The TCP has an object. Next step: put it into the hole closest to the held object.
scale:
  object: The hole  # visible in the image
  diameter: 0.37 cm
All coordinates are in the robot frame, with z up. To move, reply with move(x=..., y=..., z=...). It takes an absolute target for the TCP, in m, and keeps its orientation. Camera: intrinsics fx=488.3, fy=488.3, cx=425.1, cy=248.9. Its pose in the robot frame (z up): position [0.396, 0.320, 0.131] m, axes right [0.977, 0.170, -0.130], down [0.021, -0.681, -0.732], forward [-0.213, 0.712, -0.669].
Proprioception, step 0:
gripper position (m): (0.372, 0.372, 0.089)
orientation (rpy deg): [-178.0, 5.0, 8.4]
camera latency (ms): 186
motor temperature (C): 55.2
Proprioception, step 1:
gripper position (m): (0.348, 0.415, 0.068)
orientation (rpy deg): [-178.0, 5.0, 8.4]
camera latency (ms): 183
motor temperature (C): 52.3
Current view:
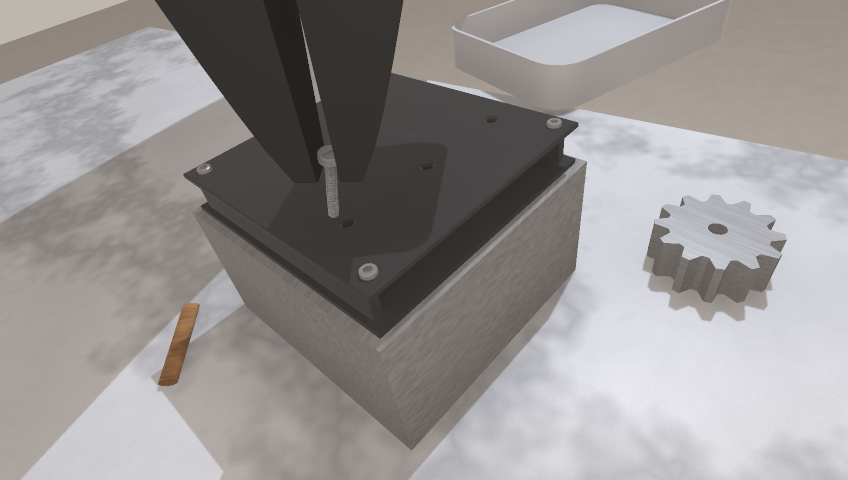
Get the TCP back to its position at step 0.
move(x=0.372, y=0.372, z=0.089)

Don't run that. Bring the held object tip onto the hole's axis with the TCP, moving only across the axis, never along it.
move(x=0.351, y=0.415, z=0.068)
